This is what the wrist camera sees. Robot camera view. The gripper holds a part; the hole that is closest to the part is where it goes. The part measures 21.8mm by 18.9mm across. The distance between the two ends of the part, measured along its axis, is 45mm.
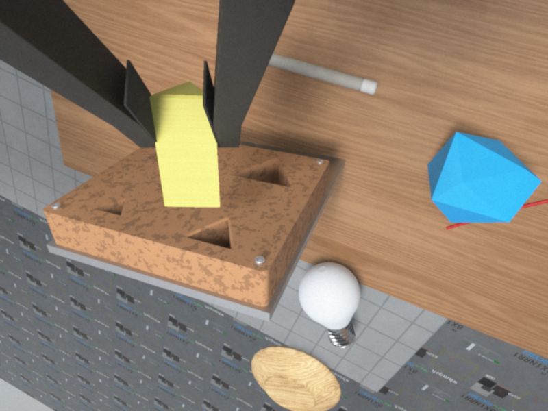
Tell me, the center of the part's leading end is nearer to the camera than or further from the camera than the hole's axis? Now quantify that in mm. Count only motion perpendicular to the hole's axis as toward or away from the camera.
12 mm nearer

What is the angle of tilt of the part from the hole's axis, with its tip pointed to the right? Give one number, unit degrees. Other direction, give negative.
-1

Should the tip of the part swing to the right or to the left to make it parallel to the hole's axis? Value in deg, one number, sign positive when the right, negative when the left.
1

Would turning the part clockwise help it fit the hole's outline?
Yes.

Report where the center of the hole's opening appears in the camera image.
(215, 233)

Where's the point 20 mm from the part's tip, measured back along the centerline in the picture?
(190, 155)

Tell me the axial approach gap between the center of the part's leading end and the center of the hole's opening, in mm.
28

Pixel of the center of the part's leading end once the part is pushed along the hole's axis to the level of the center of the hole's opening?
(201, 251)

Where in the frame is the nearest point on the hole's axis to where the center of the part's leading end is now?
(210, 183)

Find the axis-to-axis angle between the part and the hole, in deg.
1

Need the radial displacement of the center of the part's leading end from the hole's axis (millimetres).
14
